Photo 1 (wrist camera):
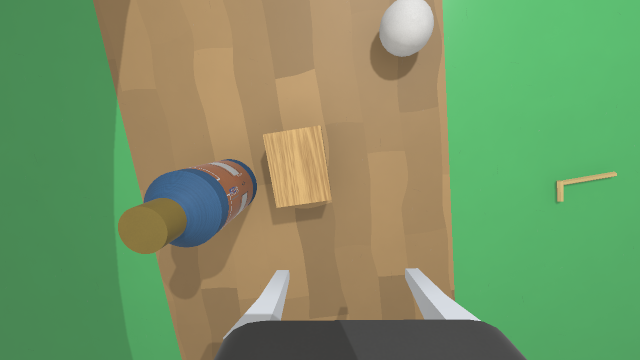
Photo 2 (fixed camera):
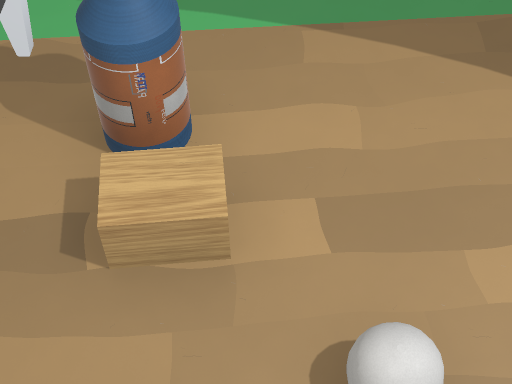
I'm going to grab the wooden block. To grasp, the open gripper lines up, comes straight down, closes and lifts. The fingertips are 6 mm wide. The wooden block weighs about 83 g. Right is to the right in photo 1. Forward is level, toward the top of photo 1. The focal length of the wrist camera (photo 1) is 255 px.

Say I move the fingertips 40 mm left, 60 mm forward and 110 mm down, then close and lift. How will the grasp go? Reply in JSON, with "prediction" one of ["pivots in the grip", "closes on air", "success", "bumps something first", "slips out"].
{"prediction": "success"}
